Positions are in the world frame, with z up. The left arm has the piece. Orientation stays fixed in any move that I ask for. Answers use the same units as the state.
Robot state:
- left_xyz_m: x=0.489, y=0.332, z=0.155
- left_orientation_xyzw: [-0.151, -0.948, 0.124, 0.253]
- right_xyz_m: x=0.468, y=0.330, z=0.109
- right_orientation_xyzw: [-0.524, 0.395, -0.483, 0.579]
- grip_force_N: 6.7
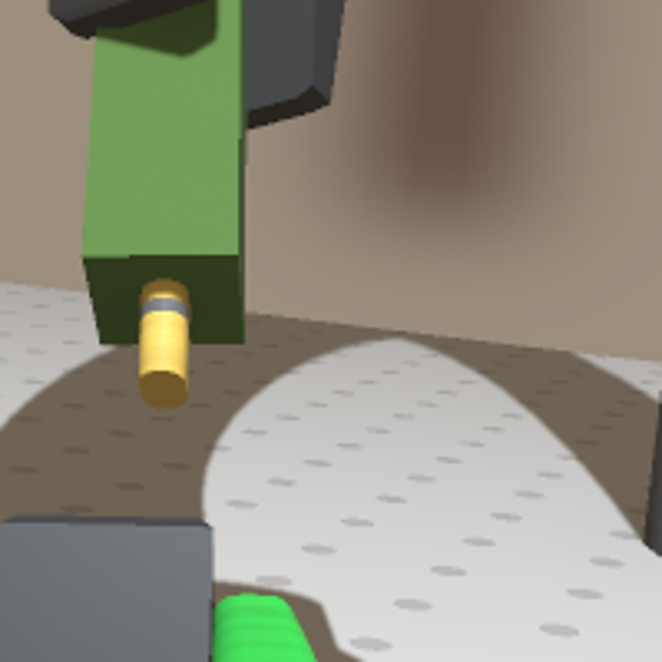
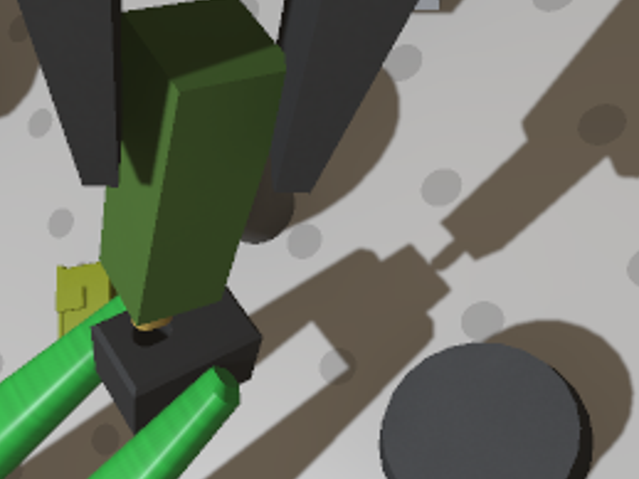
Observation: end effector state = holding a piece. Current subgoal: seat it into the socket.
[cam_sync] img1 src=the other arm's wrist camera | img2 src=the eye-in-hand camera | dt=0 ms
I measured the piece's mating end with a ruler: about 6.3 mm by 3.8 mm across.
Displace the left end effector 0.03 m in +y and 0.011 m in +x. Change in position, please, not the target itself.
x=0.011, y=0.030, z=0.000
